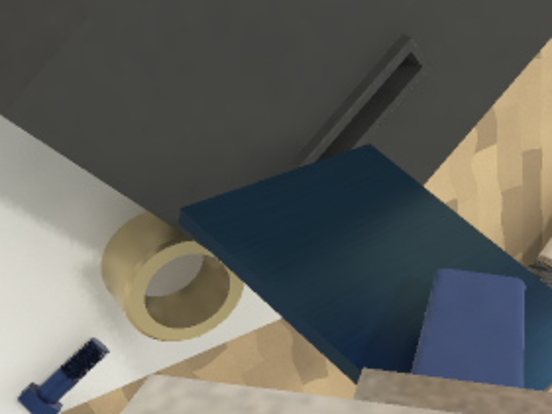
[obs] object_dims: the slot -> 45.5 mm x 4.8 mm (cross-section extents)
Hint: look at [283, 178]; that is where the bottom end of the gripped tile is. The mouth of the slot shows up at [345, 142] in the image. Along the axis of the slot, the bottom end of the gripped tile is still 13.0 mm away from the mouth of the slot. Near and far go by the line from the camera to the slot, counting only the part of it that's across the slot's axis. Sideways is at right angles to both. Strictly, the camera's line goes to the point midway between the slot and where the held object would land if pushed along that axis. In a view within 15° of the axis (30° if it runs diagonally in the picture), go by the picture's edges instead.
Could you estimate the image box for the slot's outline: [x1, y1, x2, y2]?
[264, 51, 422, 231]
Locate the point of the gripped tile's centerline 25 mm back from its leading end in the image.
[382, 262]
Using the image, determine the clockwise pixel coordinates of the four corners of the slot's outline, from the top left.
[411, 51], [422, 67], [280, 231], [264, 219]
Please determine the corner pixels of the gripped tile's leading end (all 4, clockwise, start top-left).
[179, 207], [369, 142], [365, 155], [177, 222]
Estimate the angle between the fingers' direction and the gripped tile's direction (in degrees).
61°
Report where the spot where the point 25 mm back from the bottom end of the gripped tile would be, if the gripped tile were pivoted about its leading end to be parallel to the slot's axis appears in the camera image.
[358, 242]
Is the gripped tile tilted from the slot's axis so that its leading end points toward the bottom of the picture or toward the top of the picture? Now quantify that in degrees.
up, 1°
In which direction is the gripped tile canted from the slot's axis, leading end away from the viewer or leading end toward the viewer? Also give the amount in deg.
toward, 21°
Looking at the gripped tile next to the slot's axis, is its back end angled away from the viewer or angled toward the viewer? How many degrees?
away, 21°
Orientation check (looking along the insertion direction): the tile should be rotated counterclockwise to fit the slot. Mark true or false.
True
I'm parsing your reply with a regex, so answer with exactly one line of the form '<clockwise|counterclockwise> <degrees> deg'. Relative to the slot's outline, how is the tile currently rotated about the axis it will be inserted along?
clockwise 46 deg
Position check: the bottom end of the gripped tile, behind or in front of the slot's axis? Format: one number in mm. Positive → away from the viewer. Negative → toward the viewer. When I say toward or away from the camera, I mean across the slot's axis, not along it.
-16
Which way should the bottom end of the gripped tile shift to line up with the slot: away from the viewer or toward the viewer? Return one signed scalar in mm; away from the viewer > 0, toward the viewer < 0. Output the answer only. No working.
16
